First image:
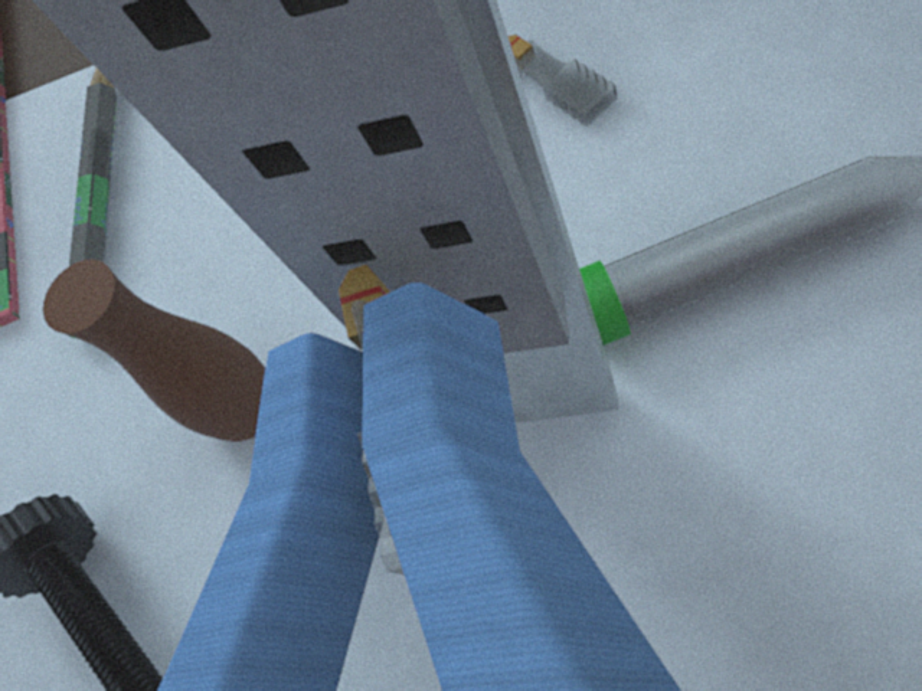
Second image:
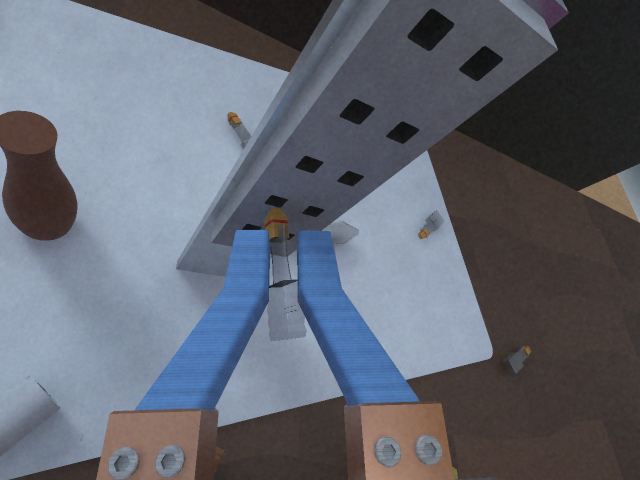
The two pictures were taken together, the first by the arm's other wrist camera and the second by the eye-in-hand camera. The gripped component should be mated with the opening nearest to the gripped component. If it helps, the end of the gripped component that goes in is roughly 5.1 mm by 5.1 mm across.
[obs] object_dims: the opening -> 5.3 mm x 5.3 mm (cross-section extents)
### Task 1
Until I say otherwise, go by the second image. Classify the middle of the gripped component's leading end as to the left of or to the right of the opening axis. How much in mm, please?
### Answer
Left, 0.3 mm
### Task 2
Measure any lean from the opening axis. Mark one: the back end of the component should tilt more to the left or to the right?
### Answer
left
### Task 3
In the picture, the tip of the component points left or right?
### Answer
left
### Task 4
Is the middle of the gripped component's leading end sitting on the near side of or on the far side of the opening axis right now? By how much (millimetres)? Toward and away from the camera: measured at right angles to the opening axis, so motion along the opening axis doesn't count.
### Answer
Far side, 2.1 mm
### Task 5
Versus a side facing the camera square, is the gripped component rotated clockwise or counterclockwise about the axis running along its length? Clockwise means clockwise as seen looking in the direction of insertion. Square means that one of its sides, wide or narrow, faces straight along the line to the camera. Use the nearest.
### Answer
Clockwise
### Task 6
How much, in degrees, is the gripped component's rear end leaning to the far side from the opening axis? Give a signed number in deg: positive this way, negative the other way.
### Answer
9.0
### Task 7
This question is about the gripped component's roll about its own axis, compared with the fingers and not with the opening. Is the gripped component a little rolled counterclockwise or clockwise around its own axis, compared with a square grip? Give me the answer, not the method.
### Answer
Clockwise
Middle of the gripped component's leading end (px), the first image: (360, 271)
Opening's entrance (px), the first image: (349, 252)
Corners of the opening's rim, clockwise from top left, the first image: (320, 245), (362, 237), (378, 259), (338, 266)
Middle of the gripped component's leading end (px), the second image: (274, 209)
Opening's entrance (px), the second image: (276, 201)
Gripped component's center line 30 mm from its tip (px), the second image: (285, 316)
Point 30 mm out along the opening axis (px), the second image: (273, 306)
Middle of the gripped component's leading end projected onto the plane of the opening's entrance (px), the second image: (274, 205)
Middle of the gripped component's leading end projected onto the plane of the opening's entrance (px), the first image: (360, 260)
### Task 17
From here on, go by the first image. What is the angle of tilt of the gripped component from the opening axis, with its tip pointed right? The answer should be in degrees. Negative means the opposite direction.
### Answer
-11.2
